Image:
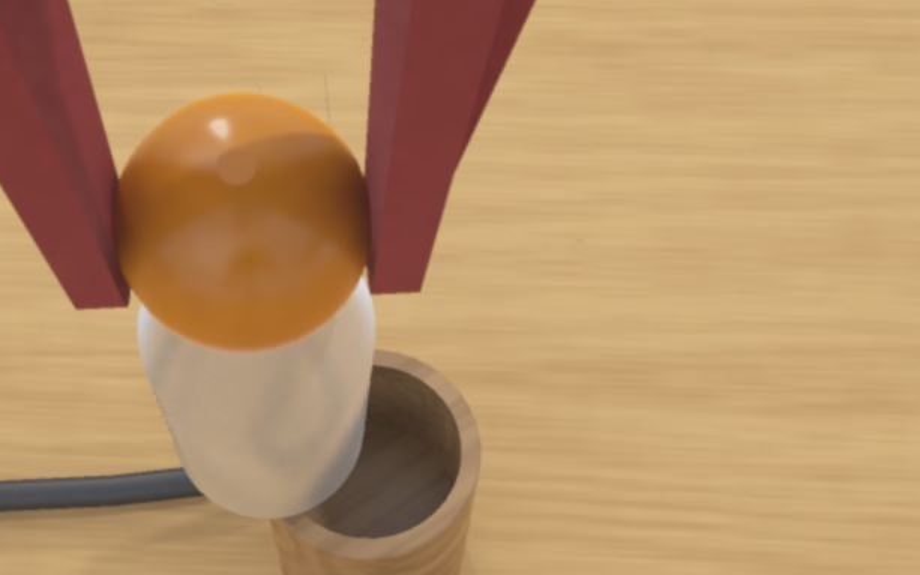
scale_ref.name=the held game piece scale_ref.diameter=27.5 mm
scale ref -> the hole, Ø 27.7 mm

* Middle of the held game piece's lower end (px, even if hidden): (269, 426)
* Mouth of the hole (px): (368, 449)
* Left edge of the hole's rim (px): (276, 459)
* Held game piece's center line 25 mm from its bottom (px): (262, 374)
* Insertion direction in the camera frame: [0.03, 0.41, 0.91]
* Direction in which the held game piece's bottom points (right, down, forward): [-0.02, 0.30, 0.95]
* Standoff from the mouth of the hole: 6 mm
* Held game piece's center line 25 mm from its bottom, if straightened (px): (254, 353)
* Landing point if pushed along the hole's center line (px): (272, 441)

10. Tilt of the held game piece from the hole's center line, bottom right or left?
Left

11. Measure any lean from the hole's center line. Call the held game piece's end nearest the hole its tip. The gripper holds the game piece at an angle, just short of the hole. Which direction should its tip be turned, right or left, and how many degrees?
Right, 2 degrees

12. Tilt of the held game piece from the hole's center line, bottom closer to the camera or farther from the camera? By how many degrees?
7° farther

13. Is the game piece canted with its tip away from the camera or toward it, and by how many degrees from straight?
Tip away from the camera, 7°

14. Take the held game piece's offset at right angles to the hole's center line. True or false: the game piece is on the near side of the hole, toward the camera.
False

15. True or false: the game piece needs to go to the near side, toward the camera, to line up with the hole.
True
